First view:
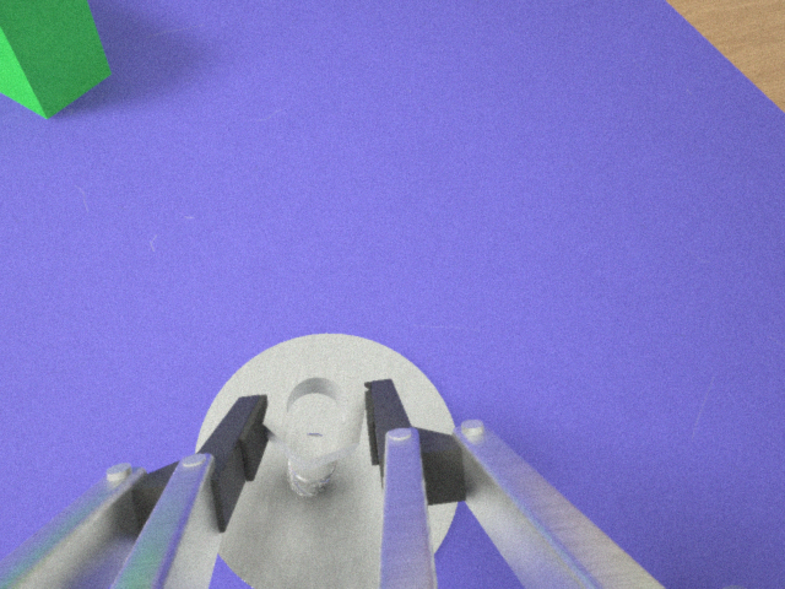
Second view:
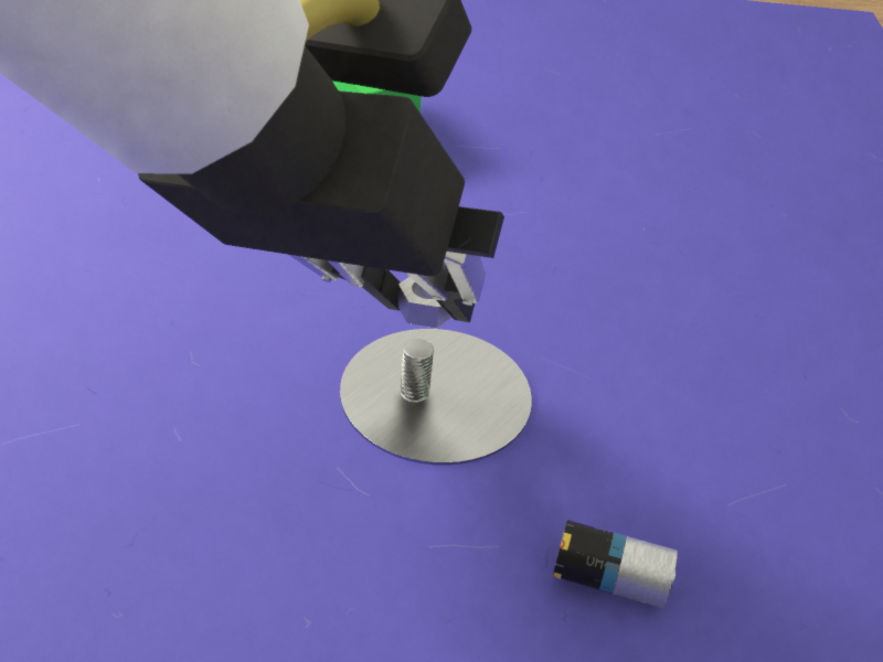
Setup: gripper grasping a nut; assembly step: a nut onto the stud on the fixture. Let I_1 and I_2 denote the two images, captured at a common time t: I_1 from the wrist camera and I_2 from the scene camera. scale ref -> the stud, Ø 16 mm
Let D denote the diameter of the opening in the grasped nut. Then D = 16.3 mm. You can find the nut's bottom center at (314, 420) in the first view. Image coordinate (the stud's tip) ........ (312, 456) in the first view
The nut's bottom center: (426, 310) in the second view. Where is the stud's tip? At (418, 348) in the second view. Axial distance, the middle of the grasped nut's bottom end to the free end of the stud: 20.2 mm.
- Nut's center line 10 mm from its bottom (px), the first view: (316, 410)
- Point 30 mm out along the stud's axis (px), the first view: (318, 433)
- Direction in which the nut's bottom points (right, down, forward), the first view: [-0.17, 0.48, 0.86]
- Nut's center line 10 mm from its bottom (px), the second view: (427, 294)
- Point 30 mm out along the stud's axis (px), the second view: (422, 302)
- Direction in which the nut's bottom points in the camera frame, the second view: [-0.08, 0.76, 0.64]
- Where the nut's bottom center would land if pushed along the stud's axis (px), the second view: (423, 340)
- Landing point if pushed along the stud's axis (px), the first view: (311, 436)
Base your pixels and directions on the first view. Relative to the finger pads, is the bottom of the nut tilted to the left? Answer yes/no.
Yes
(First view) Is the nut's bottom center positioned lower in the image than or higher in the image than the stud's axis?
Higher
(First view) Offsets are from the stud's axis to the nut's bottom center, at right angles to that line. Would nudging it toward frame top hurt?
Yes
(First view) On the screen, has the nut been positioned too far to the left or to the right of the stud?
It has been positioned too far to the left.
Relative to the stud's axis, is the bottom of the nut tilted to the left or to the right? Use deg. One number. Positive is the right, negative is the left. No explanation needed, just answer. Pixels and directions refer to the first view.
0
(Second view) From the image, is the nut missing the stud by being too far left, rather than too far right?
No
